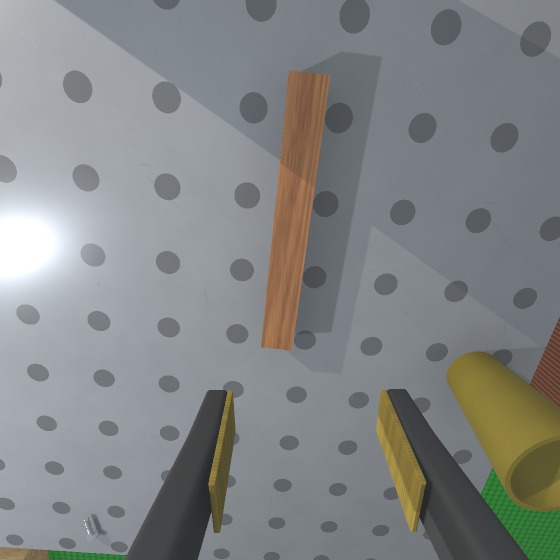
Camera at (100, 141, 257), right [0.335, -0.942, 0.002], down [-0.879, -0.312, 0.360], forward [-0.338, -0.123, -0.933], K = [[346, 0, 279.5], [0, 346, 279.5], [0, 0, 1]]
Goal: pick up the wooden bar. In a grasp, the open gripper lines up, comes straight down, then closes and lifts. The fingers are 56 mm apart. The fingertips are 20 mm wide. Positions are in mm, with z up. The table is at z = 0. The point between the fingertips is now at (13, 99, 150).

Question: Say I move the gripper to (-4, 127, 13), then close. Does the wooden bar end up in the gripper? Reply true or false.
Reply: false
